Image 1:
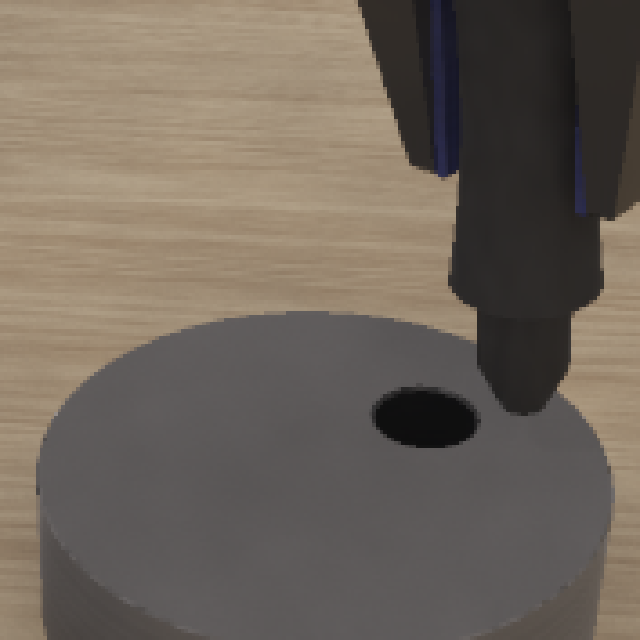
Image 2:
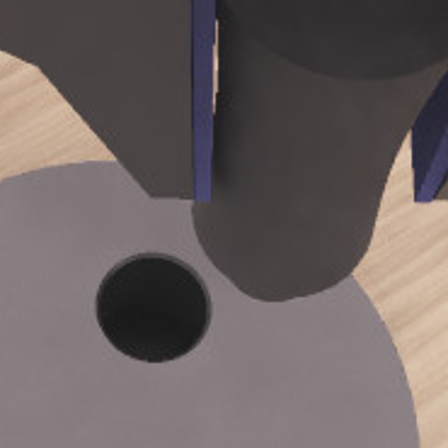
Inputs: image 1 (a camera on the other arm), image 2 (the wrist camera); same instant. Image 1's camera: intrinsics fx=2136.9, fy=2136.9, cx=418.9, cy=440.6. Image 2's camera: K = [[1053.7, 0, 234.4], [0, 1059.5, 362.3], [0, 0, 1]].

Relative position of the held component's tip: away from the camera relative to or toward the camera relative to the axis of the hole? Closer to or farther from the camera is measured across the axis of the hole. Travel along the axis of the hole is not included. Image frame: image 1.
toward
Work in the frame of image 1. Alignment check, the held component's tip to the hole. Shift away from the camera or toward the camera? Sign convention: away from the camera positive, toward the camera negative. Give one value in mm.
4.6
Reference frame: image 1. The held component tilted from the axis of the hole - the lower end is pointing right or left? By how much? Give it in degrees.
4° right
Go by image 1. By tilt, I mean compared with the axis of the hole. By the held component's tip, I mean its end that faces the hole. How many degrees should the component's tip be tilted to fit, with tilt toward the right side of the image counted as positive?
-4°
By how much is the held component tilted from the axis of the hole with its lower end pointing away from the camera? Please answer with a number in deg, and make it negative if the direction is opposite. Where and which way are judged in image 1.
-2
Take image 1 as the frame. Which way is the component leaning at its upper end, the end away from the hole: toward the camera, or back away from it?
Back away from it
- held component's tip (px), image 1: (522, 403)
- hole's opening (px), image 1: (425, 416)
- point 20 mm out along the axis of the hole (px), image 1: (436, 288)
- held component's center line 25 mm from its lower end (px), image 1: (527, 231)
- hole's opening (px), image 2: (154, 306)
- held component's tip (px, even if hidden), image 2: (266, 272)
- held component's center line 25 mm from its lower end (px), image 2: (292, 180)
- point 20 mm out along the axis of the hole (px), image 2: (169, 243)
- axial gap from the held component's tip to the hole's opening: 6.9 mm
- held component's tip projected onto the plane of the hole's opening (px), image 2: (256, 292)
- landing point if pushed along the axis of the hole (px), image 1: (517, 446)
